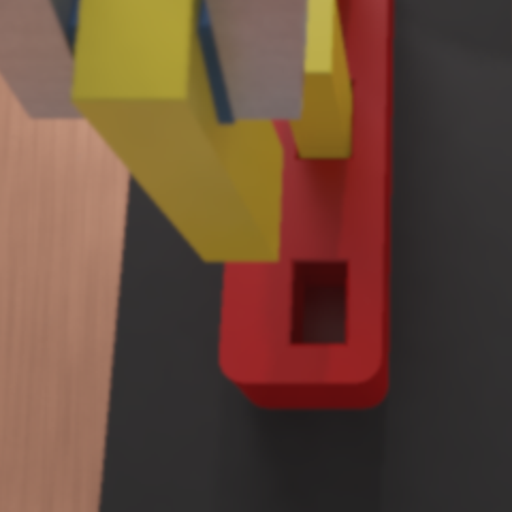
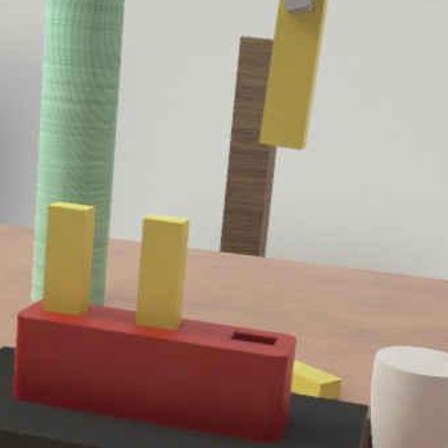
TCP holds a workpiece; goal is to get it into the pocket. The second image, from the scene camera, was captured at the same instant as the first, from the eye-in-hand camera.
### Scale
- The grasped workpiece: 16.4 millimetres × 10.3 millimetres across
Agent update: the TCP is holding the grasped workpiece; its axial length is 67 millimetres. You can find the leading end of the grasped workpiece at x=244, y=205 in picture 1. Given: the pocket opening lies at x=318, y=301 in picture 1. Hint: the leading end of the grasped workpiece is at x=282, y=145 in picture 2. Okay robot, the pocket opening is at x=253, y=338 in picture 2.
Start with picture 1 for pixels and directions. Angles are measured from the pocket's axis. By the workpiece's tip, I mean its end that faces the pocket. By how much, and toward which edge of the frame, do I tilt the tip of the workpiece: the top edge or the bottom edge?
2° toward the bottom edge

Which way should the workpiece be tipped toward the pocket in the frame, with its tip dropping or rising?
dropping

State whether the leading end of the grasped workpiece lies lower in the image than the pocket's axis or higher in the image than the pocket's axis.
lower

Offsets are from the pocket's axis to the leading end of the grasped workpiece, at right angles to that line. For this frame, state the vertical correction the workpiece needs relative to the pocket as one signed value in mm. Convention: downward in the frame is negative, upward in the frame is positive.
+3.7 mm
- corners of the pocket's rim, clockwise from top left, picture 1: x=293, y=260, x=347, y=260, x=345, y=344, x=289, y=344
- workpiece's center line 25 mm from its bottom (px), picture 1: x=214, y=153
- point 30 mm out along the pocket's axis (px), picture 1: x=303, y=264
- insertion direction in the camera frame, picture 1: [0.00, 0.35, 0.94]
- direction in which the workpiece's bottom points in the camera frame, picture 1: [0.00, 0.31, 0.95]
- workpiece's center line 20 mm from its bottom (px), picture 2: x=290, y=92
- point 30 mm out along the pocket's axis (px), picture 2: x=261, y=265
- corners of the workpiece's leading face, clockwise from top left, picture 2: x=259, y=143, x=263, y=141, x=305, y=148, x=301, y=150
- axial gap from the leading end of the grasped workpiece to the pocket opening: 78.0 mm
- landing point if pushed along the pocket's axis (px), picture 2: x=261, y=341
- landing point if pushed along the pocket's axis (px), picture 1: x=301, y=319

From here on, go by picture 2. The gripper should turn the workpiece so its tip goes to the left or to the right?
So the tip goes to the right.

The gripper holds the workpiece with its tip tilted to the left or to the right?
The tip is tilted to the left.
